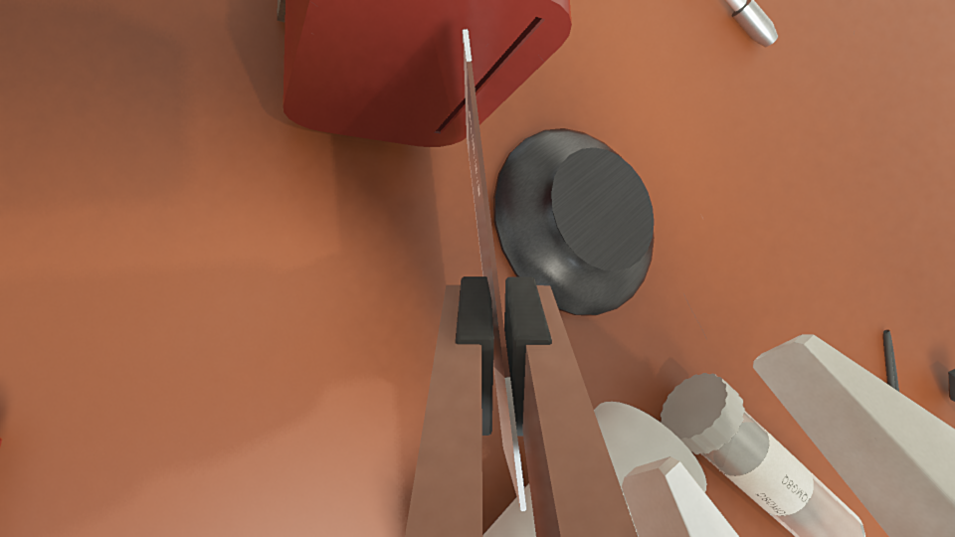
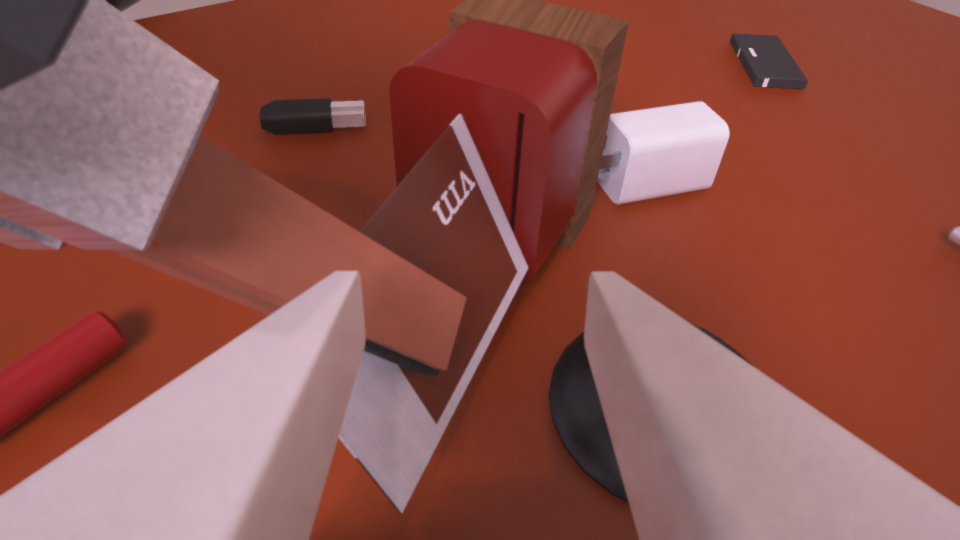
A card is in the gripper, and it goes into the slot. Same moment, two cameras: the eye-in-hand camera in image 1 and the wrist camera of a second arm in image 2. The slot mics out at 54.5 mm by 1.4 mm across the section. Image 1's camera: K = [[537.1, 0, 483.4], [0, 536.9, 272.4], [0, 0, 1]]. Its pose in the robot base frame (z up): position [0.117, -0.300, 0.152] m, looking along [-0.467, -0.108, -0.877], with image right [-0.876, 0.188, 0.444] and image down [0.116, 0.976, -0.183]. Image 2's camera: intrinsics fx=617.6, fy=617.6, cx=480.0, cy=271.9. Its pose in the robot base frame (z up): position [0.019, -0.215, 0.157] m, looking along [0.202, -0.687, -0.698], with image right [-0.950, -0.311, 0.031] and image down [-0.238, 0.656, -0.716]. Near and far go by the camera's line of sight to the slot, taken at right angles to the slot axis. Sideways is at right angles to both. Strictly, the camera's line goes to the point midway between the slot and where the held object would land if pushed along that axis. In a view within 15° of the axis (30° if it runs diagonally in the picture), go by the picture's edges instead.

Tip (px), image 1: (467, 95)
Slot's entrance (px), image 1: (479, 86)
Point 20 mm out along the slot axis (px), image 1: (483, 164)
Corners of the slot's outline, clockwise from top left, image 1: (534, 20), (540, 22), (441, 131), (436, 131)
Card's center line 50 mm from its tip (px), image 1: (492, 306)
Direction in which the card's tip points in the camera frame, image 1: [-0.12, -0.98, 0.13]
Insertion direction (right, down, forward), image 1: [-0.04, -0.98, 0.18]
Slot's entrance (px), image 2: (513, 196)
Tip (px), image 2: (496, 196)
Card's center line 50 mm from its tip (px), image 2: (420, 314)
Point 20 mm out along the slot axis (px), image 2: (483, 235)
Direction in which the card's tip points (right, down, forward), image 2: [0.38, -0.64, 0.66]
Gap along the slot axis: 3.9 mm
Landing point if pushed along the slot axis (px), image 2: (502, 189)
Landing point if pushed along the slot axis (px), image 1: (466, 80)

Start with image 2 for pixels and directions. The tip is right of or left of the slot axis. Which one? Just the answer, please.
Left

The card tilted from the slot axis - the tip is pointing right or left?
Left

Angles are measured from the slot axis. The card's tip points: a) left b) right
a

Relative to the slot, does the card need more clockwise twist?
Yes.

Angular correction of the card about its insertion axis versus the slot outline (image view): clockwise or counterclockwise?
clockwise
